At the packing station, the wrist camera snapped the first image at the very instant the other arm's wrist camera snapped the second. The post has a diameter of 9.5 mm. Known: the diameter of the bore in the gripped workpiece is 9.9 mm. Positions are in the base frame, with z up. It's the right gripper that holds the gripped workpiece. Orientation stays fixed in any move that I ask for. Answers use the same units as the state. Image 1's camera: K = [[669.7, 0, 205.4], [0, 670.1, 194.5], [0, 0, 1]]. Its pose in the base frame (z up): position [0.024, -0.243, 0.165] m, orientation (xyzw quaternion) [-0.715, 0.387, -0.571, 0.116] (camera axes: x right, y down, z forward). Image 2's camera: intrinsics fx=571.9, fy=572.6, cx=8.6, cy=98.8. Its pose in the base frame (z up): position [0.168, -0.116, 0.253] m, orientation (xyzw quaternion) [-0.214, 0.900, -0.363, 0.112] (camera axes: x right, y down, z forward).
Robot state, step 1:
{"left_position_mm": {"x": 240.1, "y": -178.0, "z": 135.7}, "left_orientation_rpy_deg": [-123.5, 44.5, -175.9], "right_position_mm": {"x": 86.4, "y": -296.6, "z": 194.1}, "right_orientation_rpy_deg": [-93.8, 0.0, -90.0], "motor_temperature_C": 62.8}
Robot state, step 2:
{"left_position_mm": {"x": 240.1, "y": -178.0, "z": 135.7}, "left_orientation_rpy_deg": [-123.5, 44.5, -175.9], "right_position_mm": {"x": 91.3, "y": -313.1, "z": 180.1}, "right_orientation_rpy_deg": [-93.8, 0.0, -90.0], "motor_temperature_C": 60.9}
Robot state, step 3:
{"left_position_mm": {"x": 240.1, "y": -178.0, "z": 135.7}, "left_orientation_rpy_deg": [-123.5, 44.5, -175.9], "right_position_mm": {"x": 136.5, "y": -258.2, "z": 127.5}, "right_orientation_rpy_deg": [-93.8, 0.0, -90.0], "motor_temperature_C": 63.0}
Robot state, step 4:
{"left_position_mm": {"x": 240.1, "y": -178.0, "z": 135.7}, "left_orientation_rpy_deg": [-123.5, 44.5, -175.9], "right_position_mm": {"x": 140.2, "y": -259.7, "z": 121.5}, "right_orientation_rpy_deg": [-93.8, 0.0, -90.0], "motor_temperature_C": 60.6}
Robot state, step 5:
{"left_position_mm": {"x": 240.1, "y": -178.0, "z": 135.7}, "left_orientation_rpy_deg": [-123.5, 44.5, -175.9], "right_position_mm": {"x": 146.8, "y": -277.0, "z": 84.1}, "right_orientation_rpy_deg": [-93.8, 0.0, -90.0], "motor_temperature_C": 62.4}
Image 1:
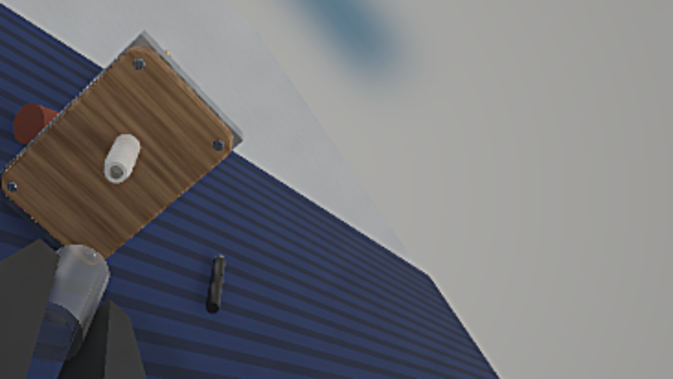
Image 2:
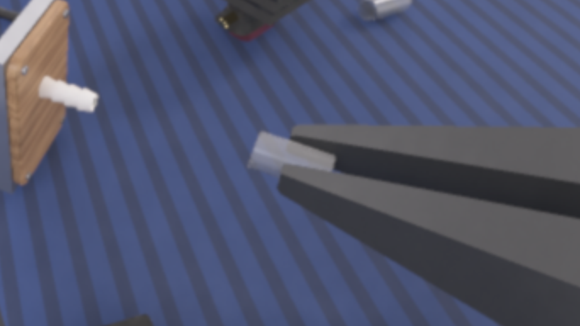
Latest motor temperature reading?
62.4 C
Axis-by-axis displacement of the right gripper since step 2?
{"x": 55.5, "y": 36.1, "z": -96.0}
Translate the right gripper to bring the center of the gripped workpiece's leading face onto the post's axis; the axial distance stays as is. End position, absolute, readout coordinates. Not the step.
{"x": 146.8, "y": -276.7, "z": 80.9}
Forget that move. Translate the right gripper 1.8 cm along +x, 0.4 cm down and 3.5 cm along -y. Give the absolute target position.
{"x": 164.8, "y": -312.0, "z": 80.1}
